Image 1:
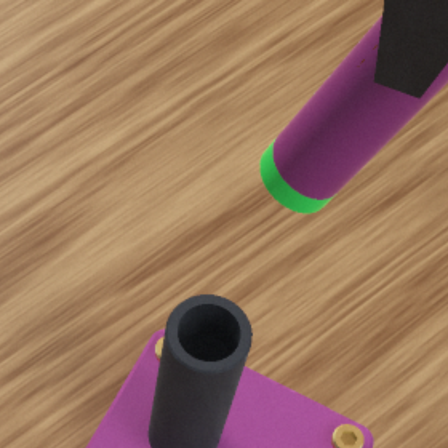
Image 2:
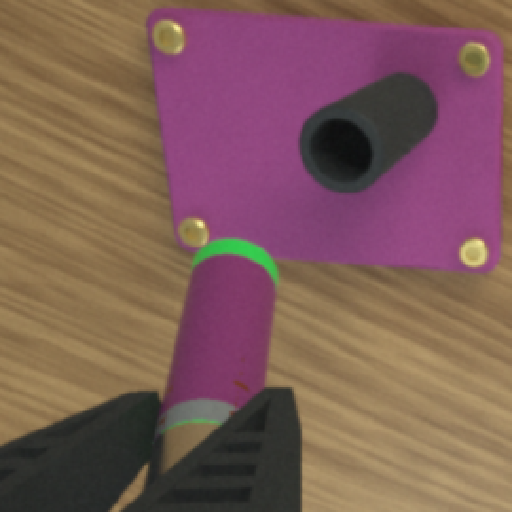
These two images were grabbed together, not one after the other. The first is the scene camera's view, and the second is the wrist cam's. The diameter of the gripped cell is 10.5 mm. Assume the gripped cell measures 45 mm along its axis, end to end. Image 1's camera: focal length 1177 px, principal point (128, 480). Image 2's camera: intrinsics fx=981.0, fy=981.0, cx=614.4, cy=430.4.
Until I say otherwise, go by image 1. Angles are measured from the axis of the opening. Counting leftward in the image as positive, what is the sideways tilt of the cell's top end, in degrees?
-20°
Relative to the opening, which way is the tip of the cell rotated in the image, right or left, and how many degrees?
Left, 20 degrees
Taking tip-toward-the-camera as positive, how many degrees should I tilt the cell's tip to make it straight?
-9 degrees
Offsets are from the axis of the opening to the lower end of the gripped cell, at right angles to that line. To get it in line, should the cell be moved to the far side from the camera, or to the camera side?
To the far side from the camera, 1.1 mm.
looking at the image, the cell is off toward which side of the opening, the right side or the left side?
the right side
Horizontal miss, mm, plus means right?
5.9 mm
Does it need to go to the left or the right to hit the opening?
left
